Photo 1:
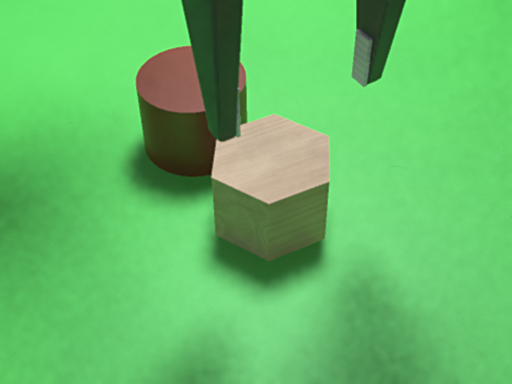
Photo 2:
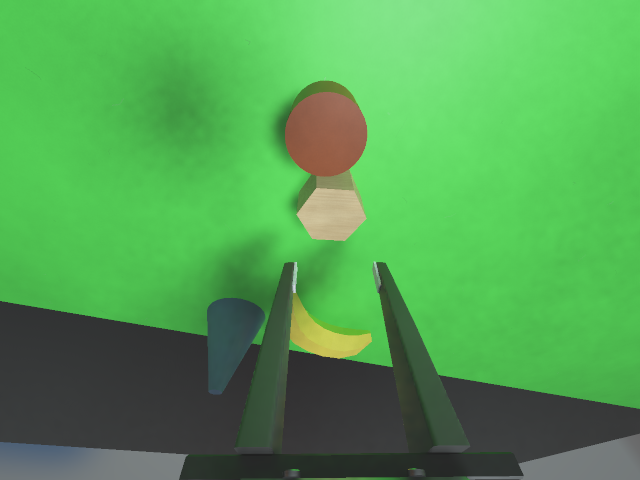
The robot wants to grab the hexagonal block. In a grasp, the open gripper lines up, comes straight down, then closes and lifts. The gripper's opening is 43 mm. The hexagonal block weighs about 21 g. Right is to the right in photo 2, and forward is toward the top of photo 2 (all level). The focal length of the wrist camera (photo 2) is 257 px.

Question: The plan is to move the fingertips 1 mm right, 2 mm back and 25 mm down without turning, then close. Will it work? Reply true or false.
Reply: false

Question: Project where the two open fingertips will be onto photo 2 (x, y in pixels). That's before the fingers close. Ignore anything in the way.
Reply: [300, 239] and [367, 239]

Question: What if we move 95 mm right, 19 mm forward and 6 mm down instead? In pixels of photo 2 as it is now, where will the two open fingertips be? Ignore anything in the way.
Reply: [470, 231] and [549, 231]

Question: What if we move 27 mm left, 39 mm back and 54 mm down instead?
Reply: [271, 251] and [323, 251]
